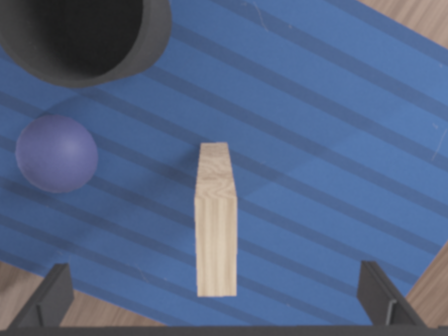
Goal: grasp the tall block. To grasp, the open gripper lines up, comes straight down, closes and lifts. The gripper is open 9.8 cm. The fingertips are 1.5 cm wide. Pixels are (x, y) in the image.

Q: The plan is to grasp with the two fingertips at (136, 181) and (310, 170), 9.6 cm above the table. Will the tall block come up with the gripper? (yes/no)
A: yes
